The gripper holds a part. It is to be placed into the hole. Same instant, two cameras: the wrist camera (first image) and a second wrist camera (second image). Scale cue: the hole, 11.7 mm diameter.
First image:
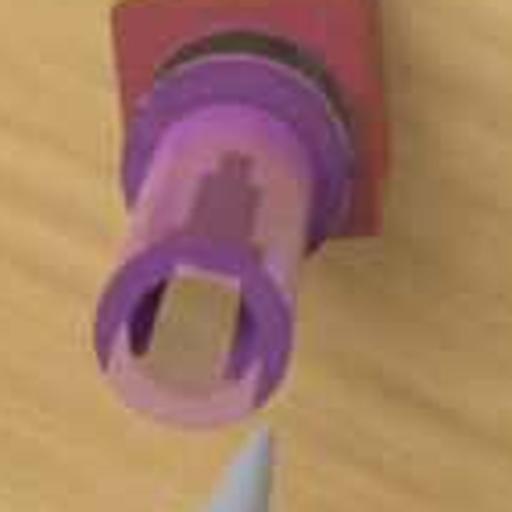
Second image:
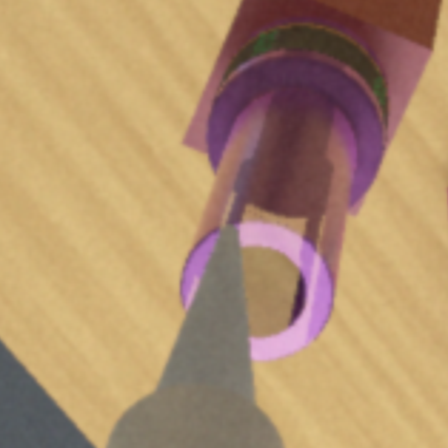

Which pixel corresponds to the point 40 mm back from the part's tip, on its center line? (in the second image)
(206, 393)
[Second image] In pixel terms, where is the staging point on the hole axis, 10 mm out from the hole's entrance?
(248, 325)
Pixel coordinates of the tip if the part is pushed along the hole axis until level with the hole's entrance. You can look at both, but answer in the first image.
(265, 414)
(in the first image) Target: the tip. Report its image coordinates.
(262, 438)
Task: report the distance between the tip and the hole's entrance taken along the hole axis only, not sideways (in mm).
6.2 mm
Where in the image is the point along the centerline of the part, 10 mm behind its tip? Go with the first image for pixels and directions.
(248, 479)
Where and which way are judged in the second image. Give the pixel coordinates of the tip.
(229, 233)
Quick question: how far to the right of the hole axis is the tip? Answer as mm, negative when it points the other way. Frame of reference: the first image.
7.9
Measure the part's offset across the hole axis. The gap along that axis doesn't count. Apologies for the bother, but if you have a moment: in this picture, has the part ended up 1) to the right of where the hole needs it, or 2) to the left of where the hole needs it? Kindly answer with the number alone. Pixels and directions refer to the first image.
1
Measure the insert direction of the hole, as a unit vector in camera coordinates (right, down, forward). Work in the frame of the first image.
[0.01, -0.38, 0.92]
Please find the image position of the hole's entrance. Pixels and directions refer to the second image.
(257, 292)
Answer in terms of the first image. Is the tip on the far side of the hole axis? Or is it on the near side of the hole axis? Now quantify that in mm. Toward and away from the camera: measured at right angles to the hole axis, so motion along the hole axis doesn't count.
far side, 5.8 mm
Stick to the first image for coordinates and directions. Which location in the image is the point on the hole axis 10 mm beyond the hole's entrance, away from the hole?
(183, 373)
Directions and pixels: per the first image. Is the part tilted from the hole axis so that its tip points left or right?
right
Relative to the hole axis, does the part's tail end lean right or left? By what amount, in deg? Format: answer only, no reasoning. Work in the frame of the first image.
left, 3 degrees
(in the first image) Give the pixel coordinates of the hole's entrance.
(192, 337)
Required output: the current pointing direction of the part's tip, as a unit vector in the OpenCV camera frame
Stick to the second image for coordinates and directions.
[-0.04, -0.41, 0.91]
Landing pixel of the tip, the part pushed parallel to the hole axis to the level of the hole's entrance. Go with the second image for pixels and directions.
(235, 215)
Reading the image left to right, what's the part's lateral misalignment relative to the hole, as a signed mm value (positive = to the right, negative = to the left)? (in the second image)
-4.8 mm
